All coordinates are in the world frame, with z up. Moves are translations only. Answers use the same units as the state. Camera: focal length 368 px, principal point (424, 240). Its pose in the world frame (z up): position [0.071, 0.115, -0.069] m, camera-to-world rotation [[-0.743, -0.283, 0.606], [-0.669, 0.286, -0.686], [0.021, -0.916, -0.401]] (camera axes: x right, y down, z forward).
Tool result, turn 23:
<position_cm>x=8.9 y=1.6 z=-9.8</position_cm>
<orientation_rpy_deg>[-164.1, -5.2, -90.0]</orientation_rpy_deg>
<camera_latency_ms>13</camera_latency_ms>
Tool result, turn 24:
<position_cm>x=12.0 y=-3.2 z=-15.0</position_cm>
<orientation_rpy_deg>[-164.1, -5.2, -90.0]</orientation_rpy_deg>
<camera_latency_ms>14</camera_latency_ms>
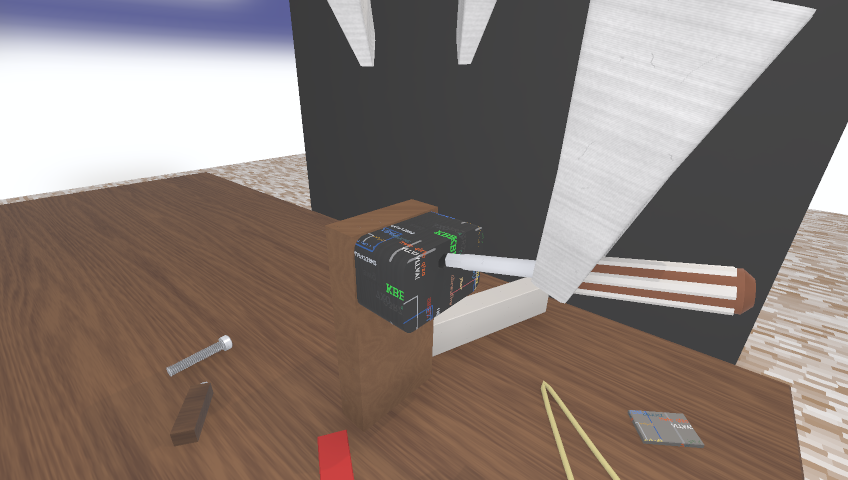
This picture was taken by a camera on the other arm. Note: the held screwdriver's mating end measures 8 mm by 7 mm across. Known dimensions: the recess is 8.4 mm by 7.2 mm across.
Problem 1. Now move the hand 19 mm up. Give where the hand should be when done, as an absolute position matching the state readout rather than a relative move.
x=12.0 y=-3.2 z=-13.1
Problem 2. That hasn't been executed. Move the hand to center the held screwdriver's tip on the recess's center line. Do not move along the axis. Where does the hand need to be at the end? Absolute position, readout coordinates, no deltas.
x=12.0 y=-3.2 z=-15.2
